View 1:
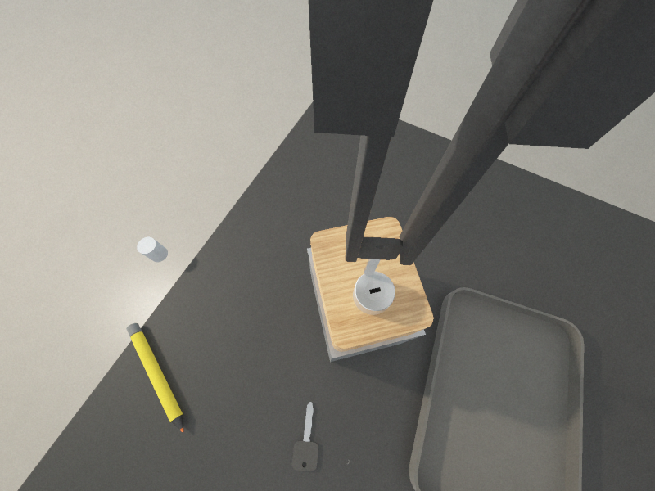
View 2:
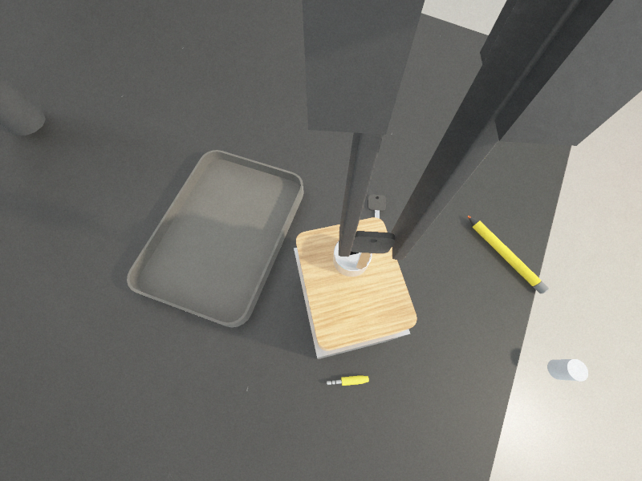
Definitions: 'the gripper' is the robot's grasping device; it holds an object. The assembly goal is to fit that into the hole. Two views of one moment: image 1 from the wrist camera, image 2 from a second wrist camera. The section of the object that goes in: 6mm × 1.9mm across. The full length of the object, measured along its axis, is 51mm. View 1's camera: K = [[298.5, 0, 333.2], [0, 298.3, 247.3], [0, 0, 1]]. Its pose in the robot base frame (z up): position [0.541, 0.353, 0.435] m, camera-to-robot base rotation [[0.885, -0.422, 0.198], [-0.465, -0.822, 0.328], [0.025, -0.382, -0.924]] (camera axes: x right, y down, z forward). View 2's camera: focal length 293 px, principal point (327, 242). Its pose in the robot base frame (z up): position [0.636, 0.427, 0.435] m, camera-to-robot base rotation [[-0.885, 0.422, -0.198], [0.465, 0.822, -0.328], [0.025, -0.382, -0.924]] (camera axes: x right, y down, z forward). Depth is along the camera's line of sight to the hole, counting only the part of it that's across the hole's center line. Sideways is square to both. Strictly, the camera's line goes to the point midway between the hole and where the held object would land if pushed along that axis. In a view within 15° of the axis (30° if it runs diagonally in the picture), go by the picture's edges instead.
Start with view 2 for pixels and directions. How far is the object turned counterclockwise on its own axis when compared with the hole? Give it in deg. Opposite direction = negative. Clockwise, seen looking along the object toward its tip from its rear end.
-17

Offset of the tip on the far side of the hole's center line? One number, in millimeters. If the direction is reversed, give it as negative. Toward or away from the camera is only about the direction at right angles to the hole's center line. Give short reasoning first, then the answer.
View 2: tip at (360, 267), hole at (353, 252)
View 1: tip at (367, 274), hole at (375, 290)
Let g be the gap along the axis, d the offset away from view 2's camera, and s the offset to the right in view 2
s ≈ 7.4 mm
In view 2 it looks -7.7 mm out along the axis: 0.37 g + 0.93 d - 0.05 s = -7.7
In view 1 it looks 6.0 mm out along the axis: 0.29 g - 0.93 d - 0.2 s = 6.0
Solving: g = 0.2 mm, d = -8.0 mm
Answer: -8.0
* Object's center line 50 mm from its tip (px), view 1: (381, 241)
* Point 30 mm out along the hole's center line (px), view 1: (384, 275)
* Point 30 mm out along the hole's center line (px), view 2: (358, 233)
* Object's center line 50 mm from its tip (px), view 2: (374, 235)
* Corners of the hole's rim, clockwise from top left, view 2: (347, 251), (357, 249), (358, 253), (348, 255)
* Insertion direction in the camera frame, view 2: [-0.02, 0.38, 0.92]
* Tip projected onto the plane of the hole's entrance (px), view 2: (360, 267)
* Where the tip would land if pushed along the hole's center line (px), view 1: (367, 274)

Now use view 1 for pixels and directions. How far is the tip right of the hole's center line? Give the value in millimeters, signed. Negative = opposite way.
-8.4
